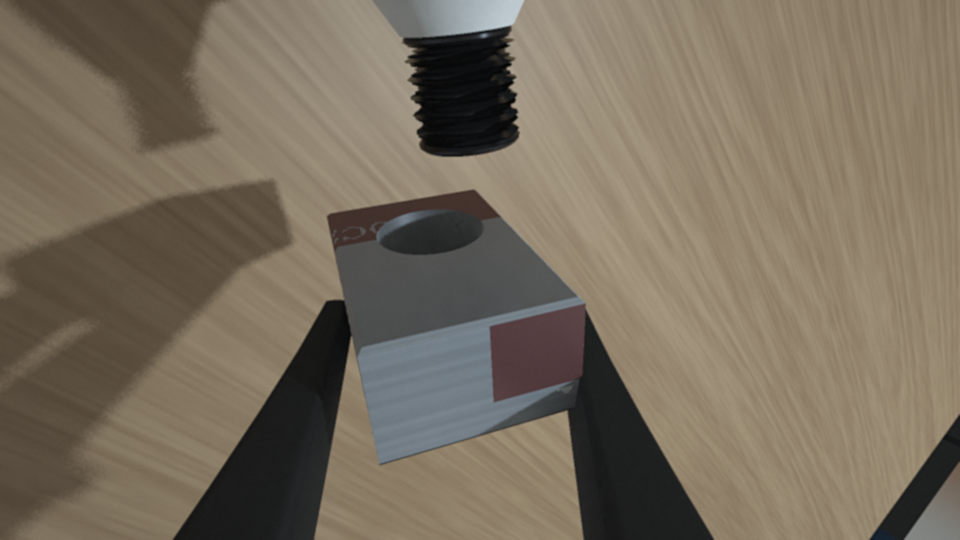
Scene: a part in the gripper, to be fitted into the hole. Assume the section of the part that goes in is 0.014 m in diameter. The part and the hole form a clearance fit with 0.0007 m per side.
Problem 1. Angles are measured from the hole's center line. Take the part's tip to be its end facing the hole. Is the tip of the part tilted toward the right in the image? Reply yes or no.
yes
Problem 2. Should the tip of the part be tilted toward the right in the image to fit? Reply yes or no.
no
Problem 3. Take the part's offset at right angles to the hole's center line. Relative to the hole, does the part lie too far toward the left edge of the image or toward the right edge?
It lies too far toward the right edge.
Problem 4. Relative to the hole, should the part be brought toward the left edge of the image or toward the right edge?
It should be brought toward the left edge.
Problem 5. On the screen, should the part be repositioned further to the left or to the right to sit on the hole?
It should be repositioned further to the left.
